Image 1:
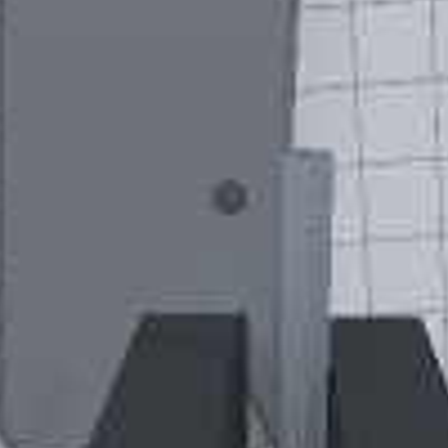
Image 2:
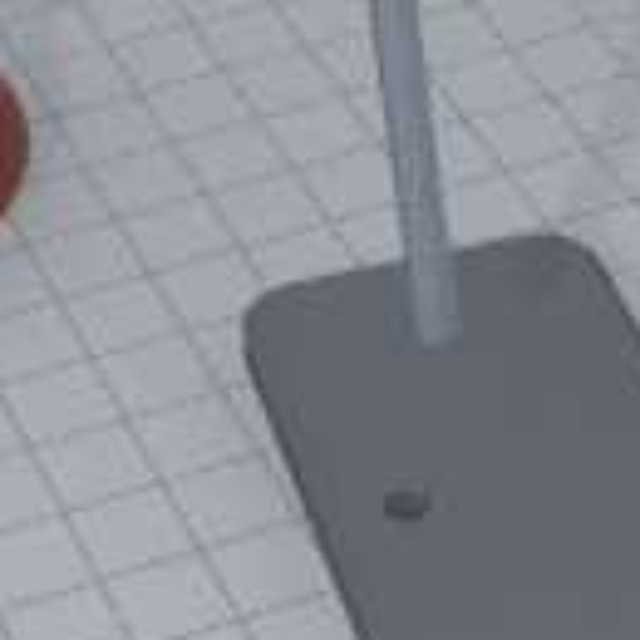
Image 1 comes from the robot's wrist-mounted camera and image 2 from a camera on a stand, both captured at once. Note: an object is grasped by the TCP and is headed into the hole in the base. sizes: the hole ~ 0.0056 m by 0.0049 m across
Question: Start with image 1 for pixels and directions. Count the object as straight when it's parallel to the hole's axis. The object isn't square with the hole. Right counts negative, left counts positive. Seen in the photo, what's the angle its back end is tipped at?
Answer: -5°

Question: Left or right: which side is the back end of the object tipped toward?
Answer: Right

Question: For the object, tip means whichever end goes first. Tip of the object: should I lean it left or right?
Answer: Right.

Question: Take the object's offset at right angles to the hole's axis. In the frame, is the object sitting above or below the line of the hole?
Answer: Below

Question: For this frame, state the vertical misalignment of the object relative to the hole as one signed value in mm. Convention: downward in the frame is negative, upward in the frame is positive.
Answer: -2.3 mm

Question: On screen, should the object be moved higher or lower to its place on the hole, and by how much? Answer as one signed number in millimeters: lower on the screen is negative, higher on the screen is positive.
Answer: +2.3 mm

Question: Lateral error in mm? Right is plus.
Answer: -4.8 mm

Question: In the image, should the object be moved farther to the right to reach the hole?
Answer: Yes

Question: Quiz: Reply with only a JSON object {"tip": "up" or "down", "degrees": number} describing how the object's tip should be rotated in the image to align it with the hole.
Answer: {"tip": "down", "degrees": 2}

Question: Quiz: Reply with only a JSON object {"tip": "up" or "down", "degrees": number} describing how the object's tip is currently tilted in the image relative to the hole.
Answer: {"tip": "up", "degrees": 2}

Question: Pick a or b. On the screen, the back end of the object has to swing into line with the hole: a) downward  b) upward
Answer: b
